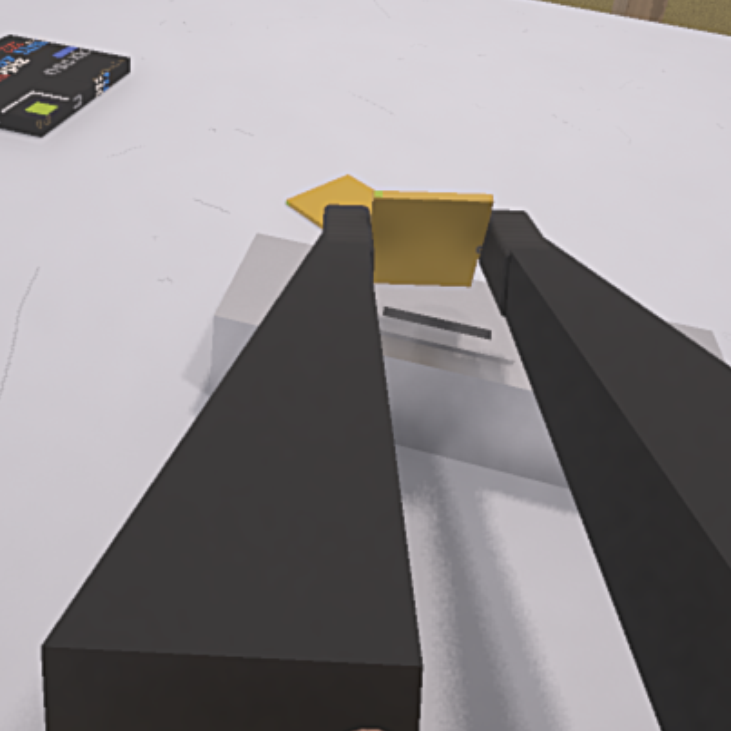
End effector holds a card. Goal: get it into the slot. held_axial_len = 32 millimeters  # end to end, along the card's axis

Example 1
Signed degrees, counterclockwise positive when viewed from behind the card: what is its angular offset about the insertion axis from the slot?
+11.2
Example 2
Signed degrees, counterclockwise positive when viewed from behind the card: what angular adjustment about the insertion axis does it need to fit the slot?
-11.2
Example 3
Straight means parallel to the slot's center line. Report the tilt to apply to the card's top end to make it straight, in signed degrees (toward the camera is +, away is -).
-21.0°
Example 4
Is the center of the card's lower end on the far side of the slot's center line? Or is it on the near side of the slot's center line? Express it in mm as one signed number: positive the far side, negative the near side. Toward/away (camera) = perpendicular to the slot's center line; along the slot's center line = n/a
0.1
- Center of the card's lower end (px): (417,281)
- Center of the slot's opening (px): (436,322)
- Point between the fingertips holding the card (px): (424,236)
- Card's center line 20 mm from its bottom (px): (427,230)
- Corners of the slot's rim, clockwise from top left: (384,306), (491,330), (491,340), (382,315)
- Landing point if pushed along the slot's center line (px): (411,315)
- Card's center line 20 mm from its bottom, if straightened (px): (431,208)
